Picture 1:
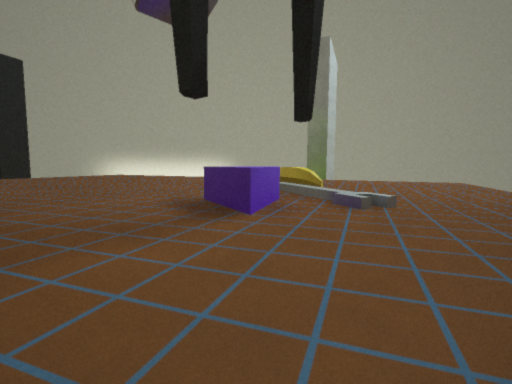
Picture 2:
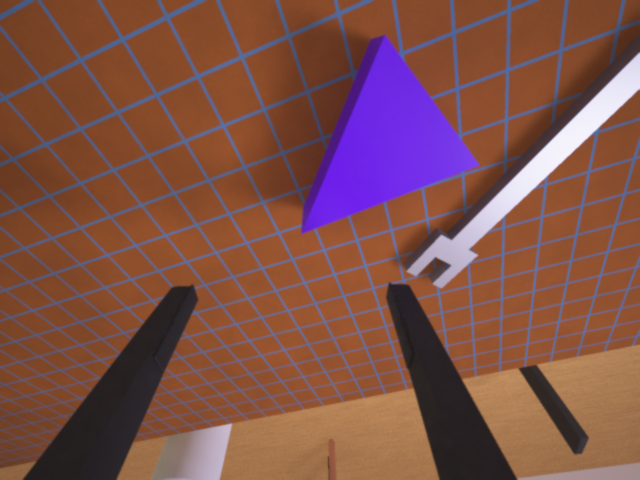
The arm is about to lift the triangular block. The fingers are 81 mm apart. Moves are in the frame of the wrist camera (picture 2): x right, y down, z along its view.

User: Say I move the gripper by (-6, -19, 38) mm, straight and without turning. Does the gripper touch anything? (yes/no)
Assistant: no

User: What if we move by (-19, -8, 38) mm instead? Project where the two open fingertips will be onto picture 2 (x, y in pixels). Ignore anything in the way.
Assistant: (193, 265) and (337, 264)

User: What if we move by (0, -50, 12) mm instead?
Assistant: (208, 179) and (380, 179)

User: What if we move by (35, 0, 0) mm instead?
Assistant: (278, 292) and (468, 290)

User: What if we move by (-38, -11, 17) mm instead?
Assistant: (133, 261) and (300, 260)

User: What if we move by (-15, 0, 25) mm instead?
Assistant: (188, 282) and (346, 281)

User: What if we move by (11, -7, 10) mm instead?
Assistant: (230, 272) and (405, 271)

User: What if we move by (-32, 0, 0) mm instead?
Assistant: (120, 292) and (312, 290)

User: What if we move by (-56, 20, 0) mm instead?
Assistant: (64, 339) and (256, 337)
